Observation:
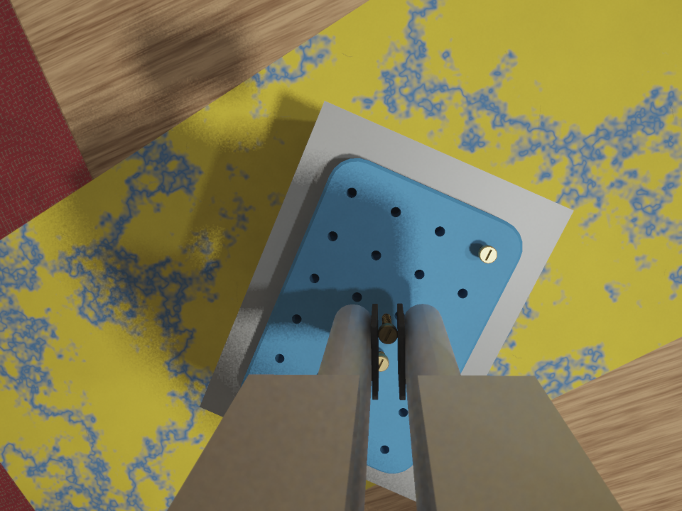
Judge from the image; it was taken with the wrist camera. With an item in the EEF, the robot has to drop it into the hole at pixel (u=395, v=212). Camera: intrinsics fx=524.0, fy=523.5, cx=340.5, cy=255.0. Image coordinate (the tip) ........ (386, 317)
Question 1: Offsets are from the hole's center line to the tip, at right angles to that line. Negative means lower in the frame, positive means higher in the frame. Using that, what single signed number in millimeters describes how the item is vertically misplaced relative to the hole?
-33.0 mm
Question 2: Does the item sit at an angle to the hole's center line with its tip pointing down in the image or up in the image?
down
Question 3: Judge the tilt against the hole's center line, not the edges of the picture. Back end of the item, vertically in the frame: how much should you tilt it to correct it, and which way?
1.8°, down
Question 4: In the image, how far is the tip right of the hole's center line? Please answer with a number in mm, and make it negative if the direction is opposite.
-2.7
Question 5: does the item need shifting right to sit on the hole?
yes
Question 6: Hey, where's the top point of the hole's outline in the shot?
(395, 207)
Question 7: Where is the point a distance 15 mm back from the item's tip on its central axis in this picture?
(387, 331)
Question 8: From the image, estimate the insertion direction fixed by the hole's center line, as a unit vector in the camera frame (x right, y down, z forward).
[0.07, -0.18, 0.98]
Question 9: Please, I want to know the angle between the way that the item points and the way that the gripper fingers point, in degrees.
3.3°
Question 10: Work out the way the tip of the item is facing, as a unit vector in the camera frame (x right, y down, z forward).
[0.06, -0.15, 0.99]
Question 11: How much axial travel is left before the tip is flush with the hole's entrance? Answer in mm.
Unclear from nearly end-on: roughly 0 to 15 mm. A side view would settle it.
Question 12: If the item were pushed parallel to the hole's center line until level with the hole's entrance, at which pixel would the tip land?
(386, 307)
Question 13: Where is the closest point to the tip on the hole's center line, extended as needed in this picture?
(396, 215)
